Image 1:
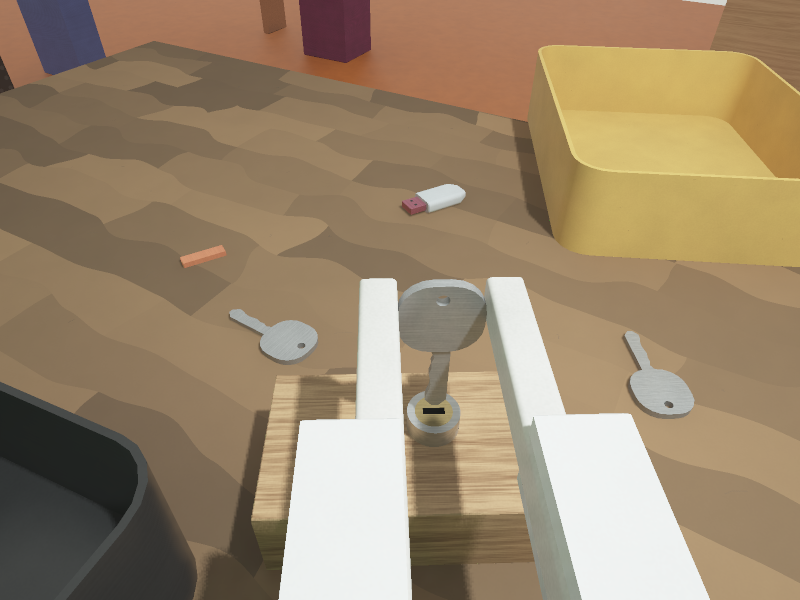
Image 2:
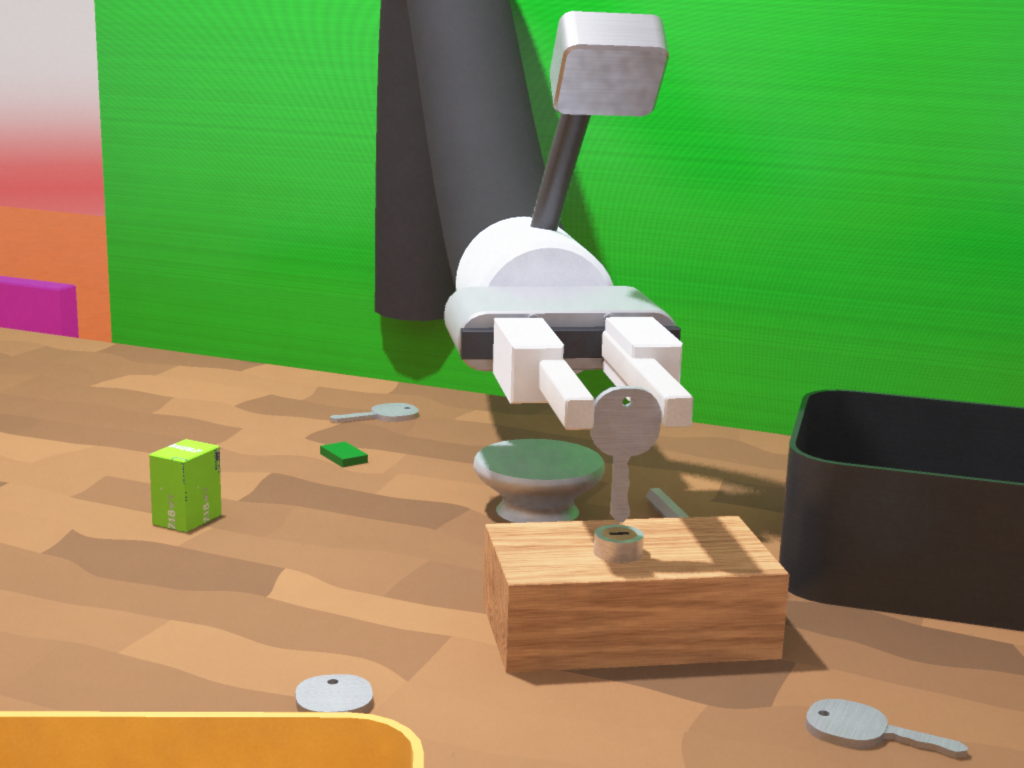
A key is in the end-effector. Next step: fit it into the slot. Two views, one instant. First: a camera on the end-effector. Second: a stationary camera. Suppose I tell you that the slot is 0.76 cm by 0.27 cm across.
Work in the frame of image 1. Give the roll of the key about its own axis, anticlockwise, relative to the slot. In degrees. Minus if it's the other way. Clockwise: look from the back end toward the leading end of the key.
0

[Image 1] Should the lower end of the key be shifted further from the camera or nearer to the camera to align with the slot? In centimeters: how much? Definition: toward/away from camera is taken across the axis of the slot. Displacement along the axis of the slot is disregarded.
0.01 cm further

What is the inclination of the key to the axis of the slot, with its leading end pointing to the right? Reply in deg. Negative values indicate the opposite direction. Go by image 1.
0
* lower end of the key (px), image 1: (434, 402)
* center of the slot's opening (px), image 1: (433, 411)
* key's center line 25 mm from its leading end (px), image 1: (438, 351)
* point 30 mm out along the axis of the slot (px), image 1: (438, 351)
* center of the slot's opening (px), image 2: (619, 533)
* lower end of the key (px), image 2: (619, 521)
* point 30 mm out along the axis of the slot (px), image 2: (623, 458)
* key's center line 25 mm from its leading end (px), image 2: (623, 459)
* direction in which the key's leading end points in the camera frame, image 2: [-0.03, 0.96, 0.27]
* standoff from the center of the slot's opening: 0.48 cm
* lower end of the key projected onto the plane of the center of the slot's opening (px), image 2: (619, 533)
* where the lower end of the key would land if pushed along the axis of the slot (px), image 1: (433, 411)
